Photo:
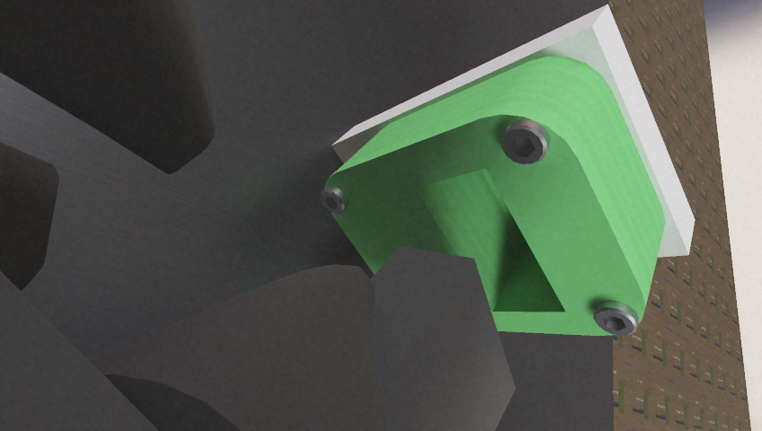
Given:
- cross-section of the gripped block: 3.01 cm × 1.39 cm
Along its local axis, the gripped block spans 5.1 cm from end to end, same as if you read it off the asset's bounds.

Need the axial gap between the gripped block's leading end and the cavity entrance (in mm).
14.0 mm

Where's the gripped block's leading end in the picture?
[460, 318]

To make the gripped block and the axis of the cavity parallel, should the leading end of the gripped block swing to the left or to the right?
left

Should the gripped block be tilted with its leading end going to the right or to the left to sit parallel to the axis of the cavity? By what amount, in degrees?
left, 3°

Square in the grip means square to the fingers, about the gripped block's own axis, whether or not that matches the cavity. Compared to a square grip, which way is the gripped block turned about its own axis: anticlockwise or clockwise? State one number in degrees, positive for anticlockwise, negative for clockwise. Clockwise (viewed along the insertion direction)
-16

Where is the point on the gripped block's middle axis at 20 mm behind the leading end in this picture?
[395, 417]

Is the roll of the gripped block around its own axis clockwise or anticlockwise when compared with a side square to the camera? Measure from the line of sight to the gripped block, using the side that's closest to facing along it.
anticlockwise

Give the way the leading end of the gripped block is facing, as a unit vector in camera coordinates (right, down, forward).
[0.58, -0.58, 0.57]

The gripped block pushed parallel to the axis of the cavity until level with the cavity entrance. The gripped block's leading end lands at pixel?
[491, 263]

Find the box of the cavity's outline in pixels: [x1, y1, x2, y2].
[414, 168, 566, 312]

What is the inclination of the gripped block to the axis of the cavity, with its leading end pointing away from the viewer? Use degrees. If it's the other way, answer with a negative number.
-1

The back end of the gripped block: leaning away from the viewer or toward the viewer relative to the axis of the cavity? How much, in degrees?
away, 1°

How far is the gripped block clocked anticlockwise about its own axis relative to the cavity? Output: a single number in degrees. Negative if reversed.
-14

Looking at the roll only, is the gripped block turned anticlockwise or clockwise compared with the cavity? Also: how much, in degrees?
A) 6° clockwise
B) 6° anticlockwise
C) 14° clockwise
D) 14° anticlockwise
C

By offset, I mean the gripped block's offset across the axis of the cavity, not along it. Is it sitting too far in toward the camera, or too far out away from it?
Too far out away from it
